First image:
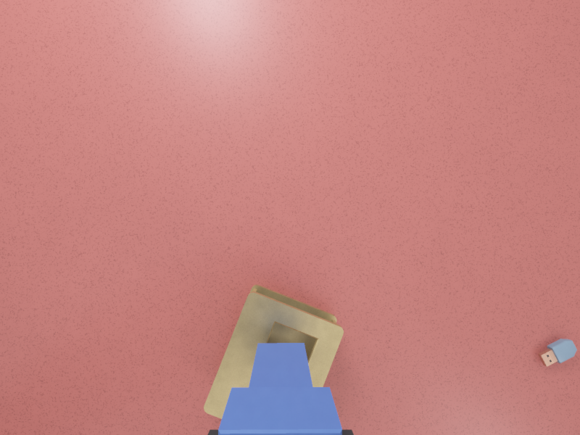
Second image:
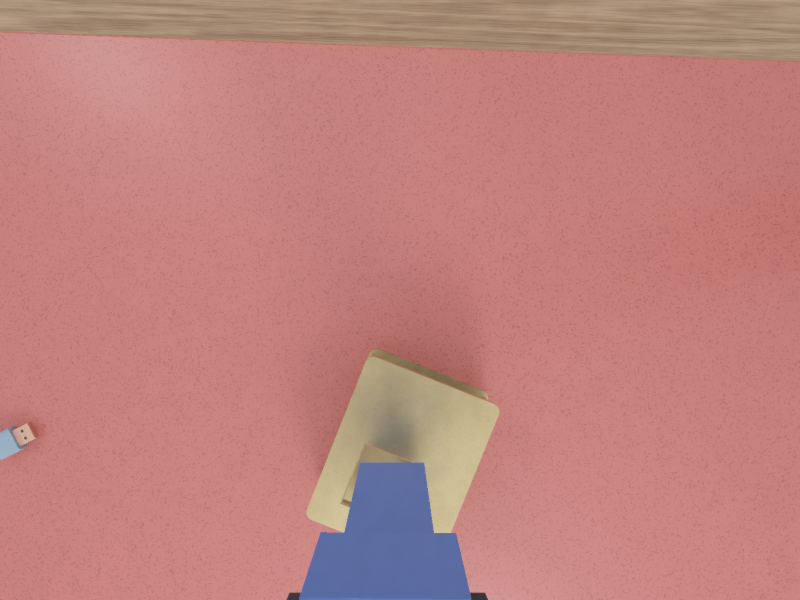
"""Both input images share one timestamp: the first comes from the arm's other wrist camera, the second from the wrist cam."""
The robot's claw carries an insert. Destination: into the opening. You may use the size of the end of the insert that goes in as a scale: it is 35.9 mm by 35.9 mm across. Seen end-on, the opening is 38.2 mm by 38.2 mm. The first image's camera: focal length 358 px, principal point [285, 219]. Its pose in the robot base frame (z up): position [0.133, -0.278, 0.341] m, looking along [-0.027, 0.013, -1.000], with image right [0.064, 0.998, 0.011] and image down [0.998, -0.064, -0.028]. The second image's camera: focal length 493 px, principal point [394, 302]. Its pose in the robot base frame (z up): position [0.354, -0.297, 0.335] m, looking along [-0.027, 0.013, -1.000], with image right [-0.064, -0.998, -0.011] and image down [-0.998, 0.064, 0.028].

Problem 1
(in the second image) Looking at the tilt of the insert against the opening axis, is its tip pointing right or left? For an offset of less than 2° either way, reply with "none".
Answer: none
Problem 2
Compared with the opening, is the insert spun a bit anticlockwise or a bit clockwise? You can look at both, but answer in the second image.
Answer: anticlockwise
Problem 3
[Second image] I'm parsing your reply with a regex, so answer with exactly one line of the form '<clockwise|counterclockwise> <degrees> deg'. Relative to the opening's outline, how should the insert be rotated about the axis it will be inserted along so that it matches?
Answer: clockwise 22 deg
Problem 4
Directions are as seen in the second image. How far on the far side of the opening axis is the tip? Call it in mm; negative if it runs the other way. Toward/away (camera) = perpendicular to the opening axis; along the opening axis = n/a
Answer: -4
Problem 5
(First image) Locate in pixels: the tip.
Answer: [281, 366]
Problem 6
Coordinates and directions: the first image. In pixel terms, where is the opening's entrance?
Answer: [288, 352]
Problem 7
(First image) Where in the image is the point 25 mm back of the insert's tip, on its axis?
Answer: [281, 380]
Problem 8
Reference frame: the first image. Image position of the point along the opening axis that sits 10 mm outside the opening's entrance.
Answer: [288, 356]
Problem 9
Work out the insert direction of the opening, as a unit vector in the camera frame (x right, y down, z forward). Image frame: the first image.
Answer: [-0.01, 0.03, 1.00]
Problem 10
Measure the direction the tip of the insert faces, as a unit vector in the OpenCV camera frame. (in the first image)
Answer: [-0.01, 0.03, 1.00]
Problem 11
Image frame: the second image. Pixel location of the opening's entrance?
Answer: [383, 485]
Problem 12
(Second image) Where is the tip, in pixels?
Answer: [392, 494]
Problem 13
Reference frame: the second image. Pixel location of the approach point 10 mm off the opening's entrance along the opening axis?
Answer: [382, 492]
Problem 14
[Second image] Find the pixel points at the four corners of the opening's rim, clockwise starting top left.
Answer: [365, 444], [424, 467], [400, 526], [342, 502]
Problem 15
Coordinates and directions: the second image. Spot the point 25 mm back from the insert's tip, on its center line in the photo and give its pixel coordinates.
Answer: [391, 514]
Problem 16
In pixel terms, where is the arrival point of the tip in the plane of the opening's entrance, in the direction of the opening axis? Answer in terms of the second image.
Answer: [392, 479]
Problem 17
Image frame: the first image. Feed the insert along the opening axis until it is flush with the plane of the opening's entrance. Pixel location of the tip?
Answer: [281, 356]
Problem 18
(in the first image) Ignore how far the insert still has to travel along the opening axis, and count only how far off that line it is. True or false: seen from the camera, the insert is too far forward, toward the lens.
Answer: False
